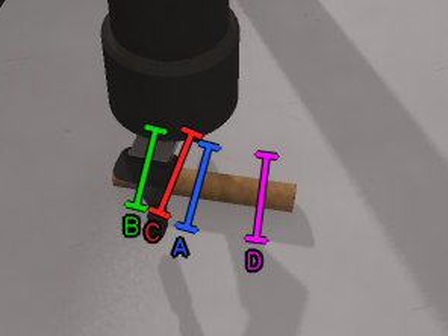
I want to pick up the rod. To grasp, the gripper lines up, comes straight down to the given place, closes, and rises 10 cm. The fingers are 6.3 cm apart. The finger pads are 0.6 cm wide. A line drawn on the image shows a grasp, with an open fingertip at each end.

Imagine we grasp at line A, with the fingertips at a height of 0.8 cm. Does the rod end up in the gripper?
Yes
